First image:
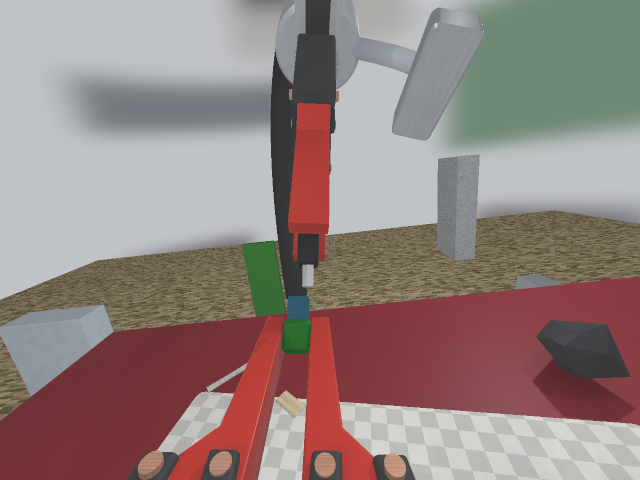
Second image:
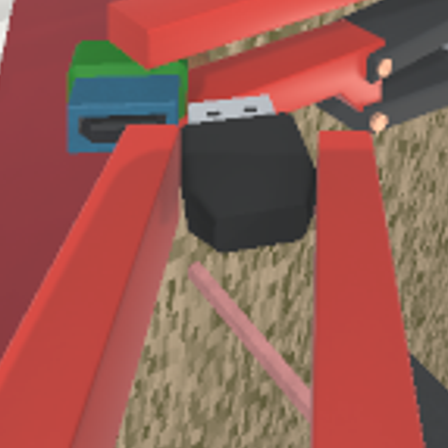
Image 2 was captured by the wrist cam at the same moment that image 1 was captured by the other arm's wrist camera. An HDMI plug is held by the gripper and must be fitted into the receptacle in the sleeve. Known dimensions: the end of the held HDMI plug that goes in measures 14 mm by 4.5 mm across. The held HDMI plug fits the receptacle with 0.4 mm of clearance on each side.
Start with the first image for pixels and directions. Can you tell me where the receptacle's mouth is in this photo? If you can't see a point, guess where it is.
[299, 297]

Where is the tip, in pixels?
[307, 287]

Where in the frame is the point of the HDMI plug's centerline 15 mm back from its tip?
[308, 252]

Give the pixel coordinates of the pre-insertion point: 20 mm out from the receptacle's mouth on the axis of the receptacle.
[301, 258]

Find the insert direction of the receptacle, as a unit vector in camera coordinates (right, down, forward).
[-0.01, 0.94, -0.33]

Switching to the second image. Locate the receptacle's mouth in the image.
[123, 128]

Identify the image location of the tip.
[228, 109]

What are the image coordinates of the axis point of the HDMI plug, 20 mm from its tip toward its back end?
[248, 182]

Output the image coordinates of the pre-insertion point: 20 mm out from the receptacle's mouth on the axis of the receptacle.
[112, 204]

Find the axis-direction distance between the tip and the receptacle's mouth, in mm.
3.0 mm

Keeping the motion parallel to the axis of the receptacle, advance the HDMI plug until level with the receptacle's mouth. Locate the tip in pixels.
[227, 100]

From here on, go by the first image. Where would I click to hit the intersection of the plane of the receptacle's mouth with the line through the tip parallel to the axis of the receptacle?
[307, 294]

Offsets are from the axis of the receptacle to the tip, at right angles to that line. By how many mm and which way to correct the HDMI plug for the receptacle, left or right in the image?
3.6 mm left

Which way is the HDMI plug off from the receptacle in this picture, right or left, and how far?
Right, 3.6 mm

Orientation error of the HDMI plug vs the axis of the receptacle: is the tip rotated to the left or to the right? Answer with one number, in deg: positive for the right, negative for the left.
1

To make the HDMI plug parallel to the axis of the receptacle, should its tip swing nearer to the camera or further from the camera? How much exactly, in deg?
nearer, 6°

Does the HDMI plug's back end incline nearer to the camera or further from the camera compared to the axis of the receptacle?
nearer

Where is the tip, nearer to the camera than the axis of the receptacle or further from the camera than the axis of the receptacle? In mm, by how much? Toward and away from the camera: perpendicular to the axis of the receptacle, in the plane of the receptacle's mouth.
nearer, 18.1 mm

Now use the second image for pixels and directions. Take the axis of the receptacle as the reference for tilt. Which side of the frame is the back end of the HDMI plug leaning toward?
Right

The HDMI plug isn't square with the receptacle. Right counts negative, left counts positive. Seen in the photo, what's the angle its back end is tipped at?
-6°
